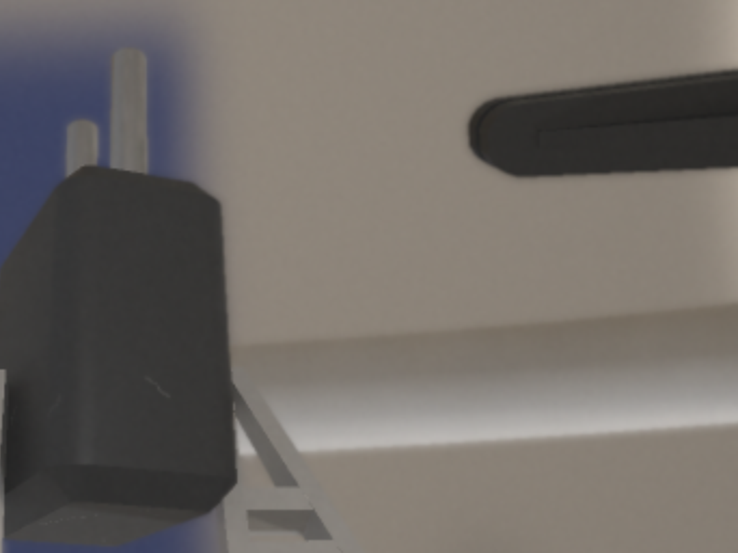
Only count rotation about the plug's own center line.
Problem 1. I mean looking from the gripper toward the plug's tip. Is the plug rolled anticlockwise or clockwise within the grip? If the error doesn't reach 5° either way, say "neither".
Clockwise
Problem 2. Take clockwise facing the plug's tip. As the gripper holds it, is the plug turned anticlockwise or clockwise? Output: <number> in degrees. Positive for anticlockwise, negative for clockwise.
19
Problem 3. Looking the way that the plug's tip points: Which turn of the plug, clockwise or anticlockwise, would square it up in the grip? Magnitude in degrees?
Anticlockwise, 19°
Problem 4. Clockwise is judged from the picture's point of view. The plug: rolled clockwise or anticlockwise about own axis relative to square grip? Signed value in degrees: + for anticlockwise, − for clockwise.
-19
